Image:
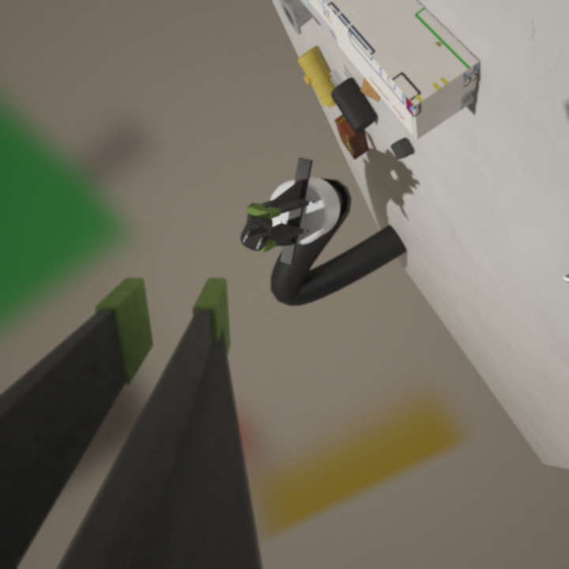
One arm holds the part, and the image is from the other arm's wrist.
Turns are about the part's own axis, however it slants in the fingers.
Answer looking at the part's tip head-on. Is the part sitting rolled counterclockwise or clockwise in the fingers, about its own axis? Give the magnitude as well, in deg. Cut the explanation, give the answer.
17° clockwise
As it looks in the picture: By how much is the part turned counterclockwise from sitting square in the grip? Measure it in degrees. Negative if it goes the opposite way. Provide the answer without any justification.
-17
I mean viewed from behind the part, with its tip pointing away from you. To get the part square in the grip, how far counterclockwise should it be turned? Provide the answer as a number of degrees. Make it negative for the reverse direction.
-17
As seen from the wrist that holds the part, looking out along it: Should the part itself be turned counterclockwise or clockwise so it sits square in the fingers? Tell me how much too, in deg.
17° clockwise
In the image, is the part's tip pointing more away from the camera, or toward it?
Toward
